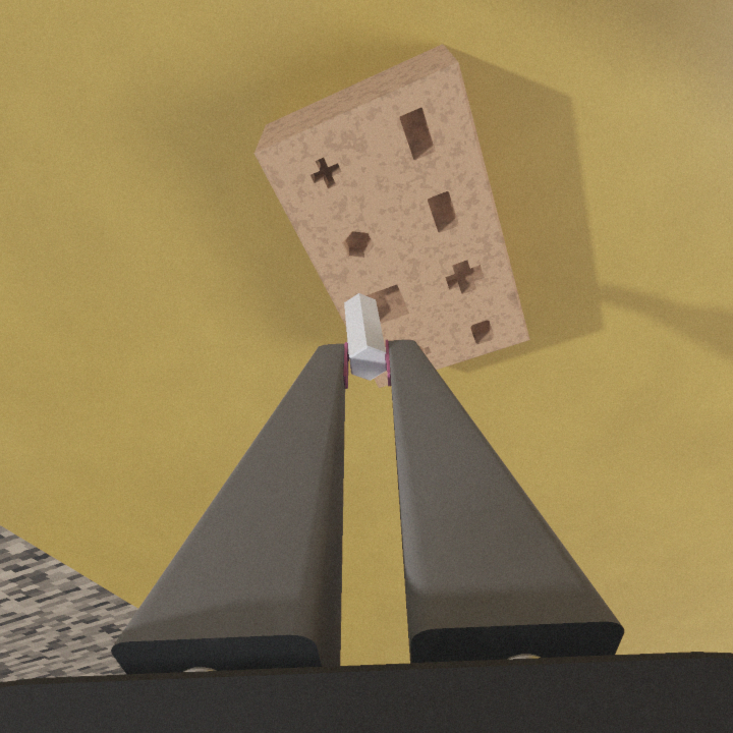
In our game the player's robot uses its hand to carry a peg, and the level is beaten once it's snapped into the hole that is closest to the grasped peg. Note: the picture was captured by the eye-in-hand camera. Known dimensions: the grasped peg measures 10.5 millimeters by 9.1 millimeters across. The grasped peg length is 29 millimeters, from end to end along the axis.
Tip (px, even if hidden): x=360, y=308
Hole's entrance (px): x=358, y=245
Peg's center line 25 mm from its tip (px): x=367, y=354
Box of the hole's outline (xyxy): [344, 232, 373, 257]
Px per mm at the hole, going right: 2.8
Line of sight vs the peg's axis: 28°
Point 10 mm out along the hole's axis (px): x=359, y=258
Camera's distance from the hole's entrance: 19.0 cm
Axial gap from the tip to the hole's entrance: 41 mm
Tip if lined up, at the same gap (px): x=361, y=310
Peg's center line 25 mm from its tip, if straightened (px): x=362, y=362
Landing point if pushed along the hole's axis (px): x=357, y=243

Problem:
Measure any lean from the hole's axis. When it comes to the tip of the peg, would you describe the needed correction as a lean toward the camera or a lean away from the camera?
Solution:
Toward

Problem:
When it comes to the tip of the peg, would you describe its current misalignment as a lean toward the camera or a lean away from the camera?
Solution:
Away

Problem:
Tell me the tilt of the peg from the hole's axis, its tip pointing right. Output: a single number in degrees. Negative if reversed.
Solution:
-3

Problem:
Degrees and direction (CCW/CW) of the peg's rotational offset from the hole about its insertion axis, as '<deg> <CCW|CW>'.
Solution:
18 CW

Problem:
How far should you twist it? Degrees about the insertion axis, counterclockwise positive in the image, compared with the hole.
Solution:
+18
